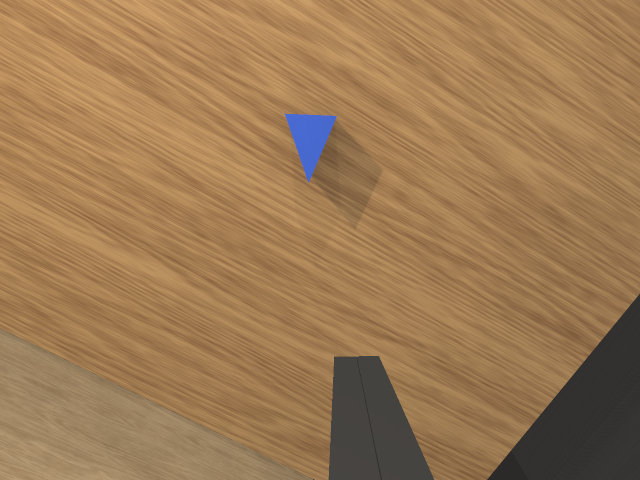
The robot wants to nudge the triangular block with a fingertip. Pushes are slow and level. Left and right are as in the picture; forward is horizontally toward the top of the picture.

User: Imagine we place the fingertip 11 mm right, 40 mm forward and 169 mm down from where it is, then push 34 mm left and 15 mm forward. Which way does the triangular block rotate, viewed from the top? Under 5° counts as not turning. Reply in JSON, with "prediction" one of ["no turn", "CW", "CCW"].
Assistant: {"prediction": "CW"}
